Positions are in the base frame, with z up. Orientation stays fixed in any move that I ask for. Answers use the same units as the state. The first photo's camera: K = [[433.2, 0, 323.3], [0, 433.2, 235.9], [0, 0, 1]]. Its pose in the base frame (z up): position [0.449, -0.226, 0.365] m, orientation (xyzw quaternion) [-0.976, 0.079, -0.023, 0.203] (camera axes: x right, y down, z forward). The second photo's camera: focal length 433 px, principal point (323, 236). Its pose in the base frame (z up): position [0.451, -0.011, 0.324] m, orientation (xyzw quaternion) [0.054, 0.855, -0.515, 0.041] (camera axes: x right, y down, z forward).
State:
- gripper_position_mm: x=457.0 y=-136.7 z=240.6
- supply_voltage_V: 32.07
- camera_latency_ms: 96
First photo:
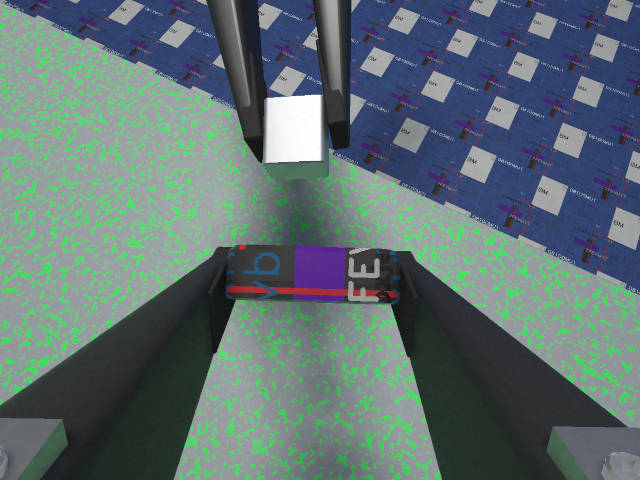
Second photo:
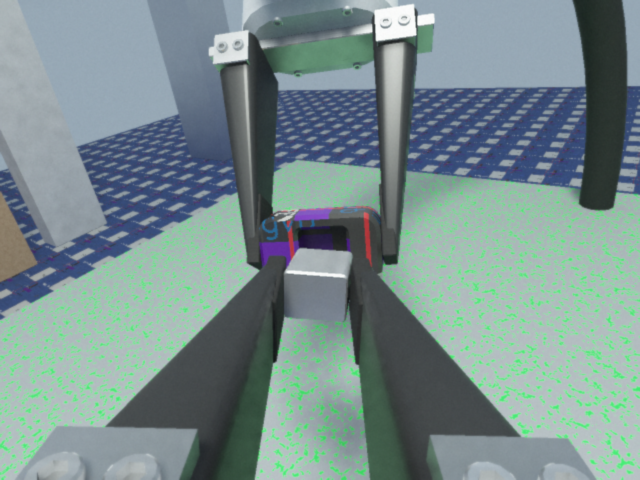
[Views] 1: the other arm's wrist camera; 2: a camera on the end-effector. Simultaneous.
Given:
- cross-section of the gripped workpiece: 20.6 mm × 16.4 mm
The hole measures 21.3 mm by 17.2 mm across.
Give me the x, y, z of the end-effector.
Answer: x=457.0 y=-136.7 z=240.6
